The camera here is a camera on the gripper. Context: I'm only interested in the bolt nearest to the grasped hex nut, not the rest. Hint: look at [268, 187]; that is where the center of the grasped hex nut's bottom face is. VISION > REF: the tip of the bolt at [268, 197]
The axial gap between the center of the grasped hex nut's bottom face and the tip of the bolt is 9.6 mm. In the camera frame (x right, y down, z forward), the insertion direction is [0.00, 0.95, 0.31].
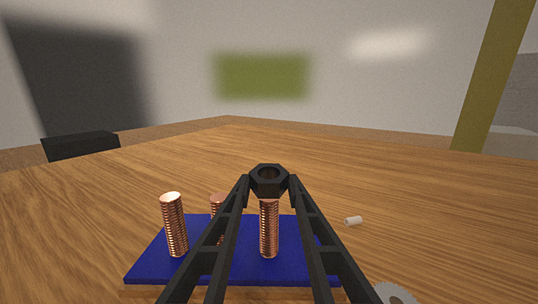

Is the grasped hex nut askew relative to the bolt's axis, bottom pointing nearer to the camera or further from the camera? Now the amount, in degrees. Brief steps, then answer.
Bottom at [268, 187]
10 mm back along its center line: [268, 176]
If it were straight, that would be at [268, 175]
The difference has a component of 1.0 px nearer to the camera
At about 0.59 px/mm, that's 1.0 / 0.59 = 1.7 mm
Its top leans asin(1.7 / 10) = 10° that way, so its bottom points further from the camera
=> 10° further
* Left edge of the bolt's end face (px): [259, 197]
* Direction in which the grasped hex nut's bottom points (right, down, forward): [0.00, 0.88, 0.47]
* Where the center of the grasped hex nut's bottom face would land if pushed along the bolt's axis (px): [268, 198]
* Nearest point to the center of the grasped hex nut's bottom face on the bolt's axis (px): [268, 186]
